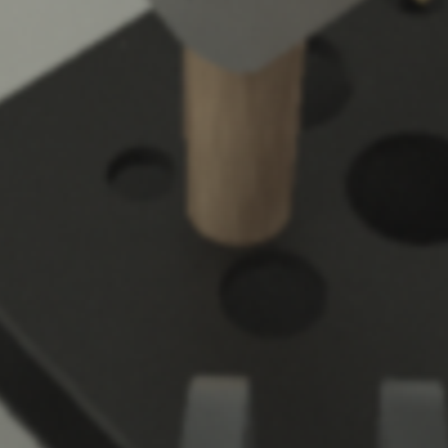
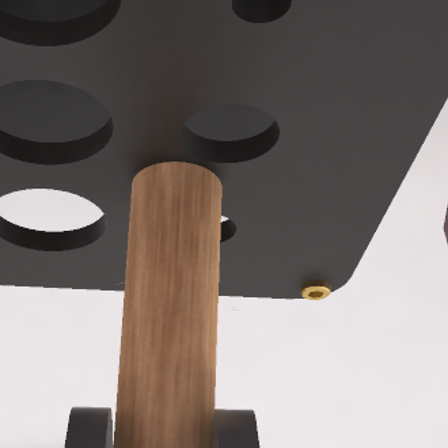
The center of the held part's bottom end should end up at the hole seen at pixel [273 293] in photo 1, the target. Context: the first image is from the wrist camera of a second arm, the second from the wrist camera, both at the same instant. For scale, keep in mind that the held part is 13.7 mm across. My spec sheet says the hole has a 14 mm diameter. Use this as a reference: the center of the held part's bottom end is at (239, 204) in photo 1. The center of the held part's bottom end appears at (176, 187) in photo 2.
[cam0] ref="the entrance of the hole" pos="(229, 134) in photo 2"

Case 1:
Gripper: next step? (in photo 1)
Move the held part 0.46 cm to the right and 1.41 cm toward the viewer. Then slide it straight in.
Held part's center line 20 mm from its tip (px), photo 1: (243, 98)
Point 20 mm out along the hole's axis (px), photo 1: (276, 195)
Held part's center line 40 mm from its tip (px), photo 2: (164, 434)
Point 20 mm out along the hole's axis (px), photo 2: (231, 259)
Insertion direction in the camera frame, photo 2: [0.03, -0.92, 0.39]
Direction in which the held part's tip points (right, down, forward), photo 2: [0.06, -0.92, 0.39]
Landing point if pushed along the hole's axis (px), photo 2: (176, 185)
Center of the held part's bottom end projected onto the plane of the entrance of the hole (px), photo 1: (239, 206)
